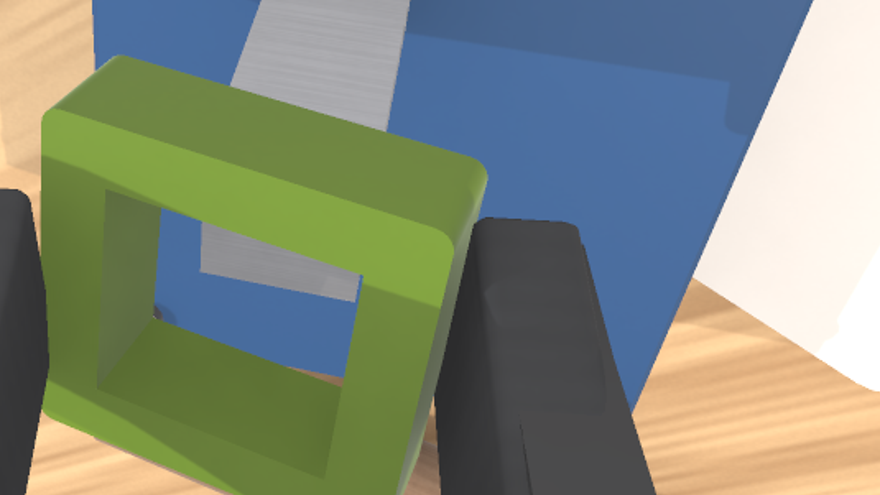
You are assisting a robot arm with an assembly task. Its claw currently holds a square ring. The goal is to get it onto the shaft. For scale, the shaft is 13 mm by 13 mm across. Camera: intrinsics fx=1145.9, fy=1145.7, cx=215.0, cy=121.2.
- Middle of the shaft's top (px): [282, 231]
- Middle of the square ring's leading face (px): [268, 264]
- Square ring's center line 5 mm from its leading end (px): [242, 301]
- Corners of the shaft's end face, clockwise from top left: [204, 154], [374, 185], [354, 302], [200, 271]
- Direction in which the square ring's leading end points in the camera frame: [0.41, -0.44, 0.80]
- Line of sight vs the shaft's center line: 45°
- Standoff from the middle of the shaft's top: 0.50 cm
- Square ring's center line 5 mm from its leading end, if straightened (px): [254, 313]
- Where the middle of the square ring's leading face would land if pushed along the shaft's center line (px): [280, 218]
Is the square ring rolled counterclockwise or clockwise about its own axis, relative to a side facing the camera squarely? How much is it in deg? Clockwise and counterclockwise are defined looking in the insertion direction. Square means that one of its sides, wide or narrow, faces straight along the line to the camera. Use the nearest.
Counterclockwise, 21°
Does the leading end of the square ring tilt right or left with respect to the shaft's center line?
Right
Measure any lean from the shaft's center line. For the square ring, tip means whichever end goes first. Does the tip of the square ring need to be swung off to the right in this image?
No.
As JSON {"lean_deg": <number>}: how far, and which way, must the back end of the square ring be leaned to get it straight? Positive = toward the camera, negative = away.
{"lean_deg": -8}
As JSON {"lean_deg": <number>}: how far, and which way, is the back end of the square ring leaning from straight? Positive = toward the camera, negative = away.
{"lean_deg": 8}
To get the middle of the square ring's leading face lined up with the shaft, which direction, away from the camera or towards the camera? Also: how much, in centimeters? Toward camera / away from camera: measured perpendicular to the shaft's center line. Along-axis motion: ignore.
Away, 0.13 cm
